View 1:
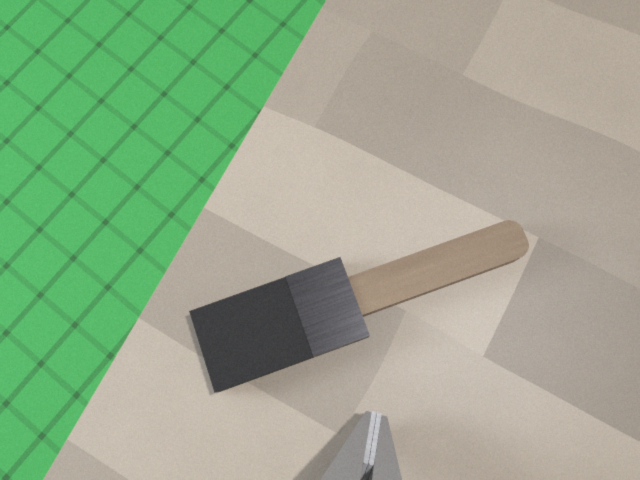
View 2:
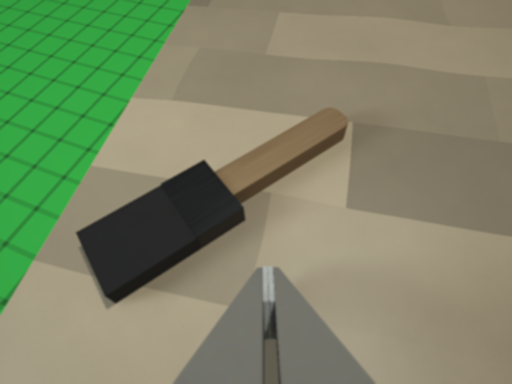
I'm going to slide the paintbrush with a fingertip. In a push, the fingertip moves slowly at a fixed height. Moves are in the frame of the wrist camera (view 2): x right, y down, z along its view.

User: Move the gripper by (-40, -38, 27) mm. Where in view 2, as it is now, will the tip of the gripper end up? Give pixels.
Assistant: (188, 195)

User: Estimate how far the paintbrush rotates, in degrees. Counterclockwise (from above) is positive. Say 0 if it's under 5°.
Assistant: -21
